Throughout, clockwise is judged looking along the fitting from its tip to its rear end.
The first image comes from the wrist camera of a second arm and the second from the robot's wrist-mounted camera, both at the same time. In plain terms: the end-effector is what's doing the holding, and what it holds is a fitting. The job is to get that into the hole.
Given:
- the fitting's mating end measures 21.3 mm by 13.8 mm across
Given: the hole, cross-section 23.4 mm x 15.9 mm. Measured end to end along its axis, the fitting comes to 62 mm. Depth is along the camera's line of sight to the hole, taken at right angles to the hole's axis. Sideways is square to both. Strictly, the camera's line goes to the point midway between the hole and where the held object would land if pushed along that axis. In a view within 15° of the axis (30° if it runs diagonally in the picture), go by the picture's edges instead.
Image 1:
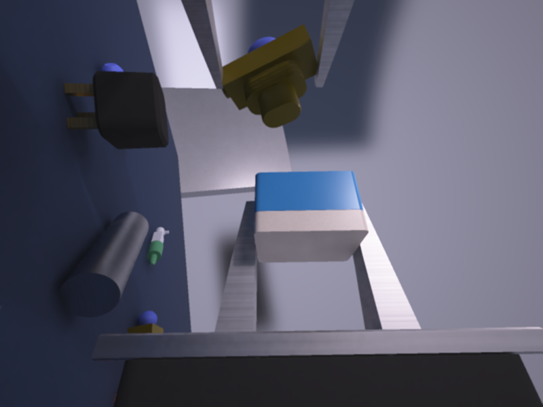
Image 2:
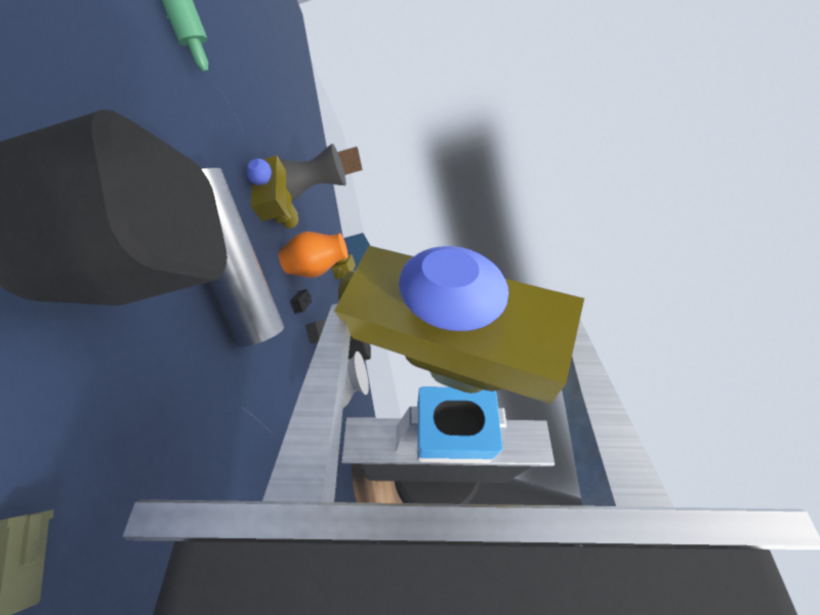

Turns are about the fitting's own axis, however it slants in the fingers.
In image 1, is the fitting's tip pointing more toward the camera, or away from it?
Toward

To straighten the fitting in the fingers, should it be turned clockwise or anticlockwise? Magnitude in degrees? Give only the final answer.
Clockwise, 21°
